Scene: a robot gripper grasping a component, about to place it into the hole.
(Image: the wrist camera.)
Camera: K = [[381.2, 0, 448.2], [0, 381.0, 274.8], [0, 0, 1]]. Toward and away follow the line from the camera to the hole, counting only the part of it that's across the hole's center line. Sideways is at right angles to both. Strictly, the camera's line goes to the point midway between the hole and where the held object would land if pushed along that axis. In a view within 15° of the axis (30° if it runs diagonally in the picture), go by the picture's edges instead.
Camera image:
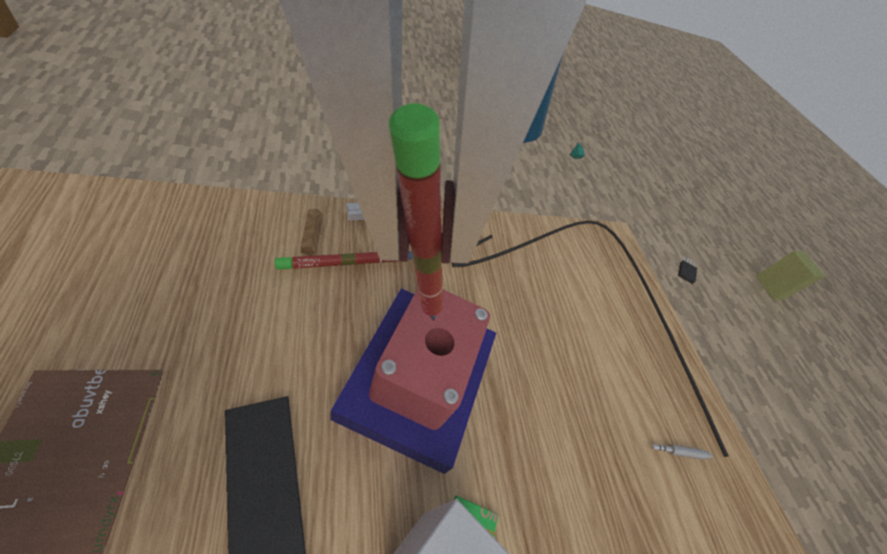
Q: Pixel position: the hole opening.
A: (439, 341)
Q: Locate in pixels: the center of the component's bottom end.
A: (433, 319)
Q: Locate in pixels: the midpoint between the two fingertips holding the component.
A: (425, 254)
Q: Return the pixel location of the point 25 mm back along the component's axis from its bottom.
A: (431, 298)
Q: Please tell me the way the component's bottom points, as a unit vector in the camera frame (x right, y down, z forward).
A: [-0.01, 0.40, 0.92]
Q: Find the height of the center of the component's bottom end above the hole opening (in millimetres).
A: 35.8
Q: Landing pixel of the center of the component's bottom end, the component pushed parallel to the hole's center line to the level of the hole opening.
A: (416, 355)
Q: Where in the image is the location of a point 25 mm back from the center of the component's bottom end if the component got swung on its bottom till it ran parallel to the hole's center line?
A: (449, 285)
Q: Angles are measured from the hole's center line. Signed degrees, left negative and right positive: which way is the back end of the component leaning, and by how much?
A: -8°
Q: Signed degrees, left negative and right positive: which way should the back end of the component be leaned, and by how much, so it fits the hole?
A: +8°
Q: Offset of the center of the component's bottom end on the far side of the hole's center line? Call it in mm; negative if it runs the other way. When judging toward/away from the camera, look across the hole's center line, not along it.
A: -12.4
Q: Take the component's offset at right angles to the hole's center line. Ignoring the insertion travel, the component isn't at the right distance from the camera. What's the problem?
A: It's too close to the camera.
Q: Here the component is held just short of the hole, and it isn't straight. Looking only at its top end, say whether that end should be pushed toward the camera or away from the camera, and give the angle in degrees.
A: Away from the camera, 18°
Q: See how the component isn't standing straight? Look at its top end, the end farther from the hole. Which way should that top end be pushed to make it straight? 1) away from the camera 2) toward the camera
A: 1
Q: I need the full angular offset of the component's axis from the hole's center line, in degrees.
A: 19
